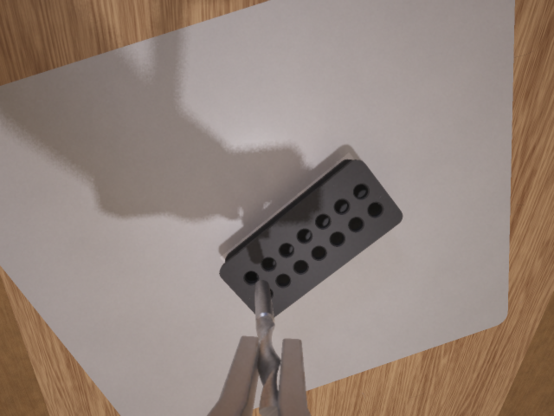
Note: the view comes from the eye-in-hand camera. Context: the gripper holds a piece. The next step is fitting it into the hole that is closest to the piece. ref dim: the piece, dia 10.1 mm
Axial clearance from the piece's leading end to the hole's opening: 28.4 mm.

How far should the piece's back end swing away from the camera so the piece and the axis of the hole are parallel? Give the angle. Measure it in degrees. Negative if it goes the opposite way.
2.1

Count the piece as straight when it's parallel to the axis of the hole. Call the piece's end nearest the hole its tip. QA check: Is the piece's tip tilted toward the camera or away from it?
The tip is tilted 2.1° away from the camera.

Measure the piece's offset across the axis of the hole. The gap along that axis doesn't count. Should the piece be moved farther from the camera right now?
No

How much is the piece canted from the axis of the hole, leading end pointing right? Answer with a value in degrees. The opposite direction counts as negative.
-5.2

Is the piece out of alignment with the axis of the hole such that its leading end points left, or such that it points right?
Left
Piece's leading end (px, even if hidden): [261, 286]
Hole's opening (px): [268, 264]
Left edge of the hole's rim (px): [261, 263]
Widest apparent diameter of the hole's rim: 14 px
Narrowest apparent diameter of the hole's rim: 13 px
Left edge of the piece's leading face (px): [256, 286]
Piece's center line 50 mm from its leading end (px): [266, 331]
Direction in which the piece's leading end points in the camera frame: [-0.10, -0.16, 0.98]
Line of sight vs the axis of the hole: 22.9°
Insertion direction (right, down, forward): [0.00, -0.19, 0.98]
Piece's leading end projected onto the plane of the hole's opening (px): [263, 269]
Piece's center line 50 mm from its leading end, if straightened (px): [256, 334]
